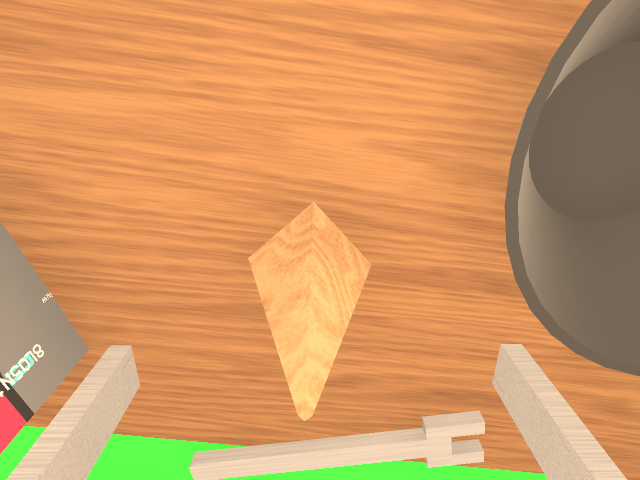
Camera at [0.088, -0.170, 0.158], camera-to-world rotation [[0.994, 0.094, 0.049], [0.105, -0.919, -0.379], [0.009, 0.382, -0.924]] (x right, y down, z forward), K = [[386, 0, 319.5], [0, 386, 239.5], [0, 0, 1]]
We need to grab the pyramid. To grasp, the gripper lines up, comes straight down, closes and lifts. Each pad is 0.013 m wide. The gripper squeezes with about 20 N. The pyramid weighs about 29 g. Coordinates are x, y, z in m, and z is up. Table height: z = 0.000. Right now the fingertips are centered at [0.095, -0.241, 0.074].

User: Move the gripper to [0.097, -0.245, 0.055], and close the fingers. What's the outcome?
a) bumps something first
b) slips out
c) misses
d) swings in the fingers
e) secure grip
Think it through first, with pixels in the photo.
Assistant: Open fingertips: [169, 333] and [472, 332]
Their height above the table: 0.055 m
Way in: clear.
The fingers overlap it by 0.032 m from their tips.
Width at the pads: 0.021 m
Once gripped, the pads press on it about 15° from head-on.
Weight: about 29 g
Center of mass: [309, 286], 0.001 m horizontally from the middle of where it's gripped
The pads can hold that.
Answer: e
